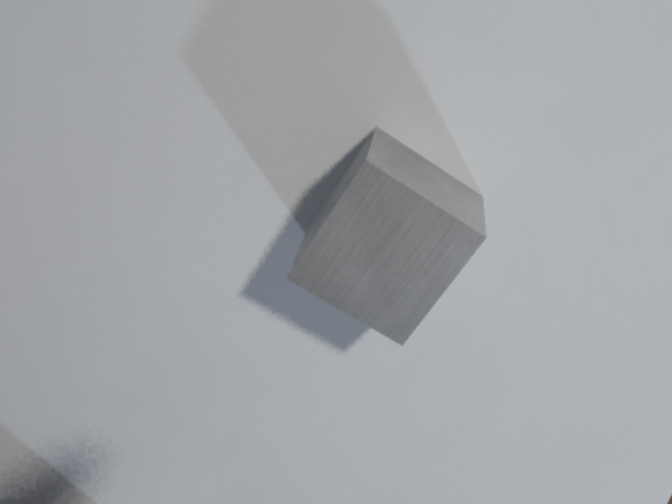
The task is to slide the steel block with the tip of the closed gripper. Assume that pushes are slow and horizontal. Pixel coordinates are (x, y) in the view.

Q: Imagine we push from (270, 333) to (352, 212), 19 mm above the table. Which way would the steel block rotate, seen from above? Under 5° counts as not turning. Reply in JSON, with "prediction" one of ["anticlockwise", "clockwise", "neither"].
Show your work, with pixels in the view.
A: In the view, it goes mostly up.
The center of mass is at (389, 235).
The push's line passes left of the center of mass.
Pushing up, left of the center of mass, turns it clockwise.
Answer: {"prediction": "clockwise"}
